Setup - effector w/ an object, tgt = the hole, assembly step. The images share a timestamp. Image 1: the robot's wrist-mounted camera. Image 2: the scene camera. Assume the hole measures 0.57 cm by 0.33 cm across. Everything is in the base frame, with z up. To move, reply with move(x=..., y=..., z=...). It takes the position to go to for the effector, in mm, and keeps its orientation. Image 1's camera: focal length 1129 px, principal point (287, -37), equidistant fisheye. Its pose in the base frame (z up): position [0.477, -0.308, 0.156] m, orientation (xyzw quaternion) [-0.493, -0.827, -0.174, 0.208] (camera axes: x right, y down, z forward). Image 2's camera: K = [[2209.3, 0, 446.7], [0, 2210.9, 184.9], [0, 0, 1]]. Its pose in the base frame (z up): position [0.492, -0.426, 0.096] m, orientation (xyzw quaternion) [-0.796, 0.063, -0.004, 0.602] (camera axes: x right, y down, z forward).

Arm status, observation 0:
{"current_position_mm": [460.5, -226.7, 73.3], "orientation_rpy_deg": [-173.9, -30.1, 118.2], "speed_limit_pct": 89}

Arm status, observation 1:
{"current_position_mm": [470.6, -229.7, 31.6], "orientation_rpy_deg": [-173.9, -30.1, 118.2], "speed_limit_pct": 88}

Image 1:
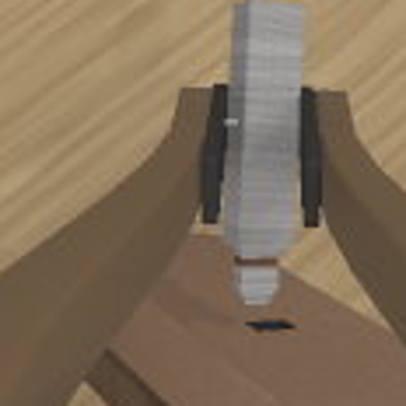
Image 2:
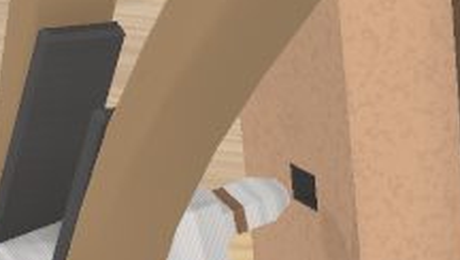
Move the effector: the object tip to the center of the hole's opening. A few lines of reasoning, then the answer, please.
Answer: Now at [470.6, -229.7, 31.6]
Move by [2.1, 4.8, -1.2]
x: 470.6 + 2.1 = 472.7
y: -229.7 + 4.8 = -224.9
z: 31.6 - 1.2 = 30.4
Final answer: move(x=472.7, y=-224.9, z=30.4)
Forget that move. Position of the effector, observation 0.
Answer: [460.5, -226.7, 73.3]
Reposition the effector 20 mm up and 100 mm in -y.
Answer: move(x=470.6, y=-329.7, z=51.6)
